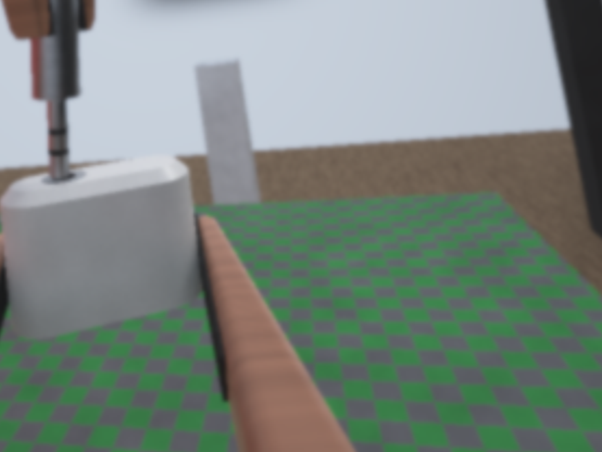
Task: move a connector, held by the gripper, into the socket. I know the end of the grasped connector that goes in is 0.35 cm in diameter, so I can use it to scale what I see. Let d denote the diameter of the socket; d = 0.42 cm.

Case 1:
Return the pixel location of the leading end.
(59, 177)

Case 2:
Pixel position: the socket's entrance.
(64, 177)

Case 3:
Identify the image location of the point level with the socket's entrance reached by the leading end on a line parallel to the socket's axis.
(59, 179)

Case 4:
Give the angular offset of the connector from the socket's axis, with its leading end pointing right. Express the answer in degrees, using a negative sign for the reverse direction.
-4

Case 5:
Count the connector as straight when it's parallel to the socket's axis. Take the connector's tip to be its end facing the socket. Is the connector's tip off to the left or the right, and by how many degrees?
The left, 4°

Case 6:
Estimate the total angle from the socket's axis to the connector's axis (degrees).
5
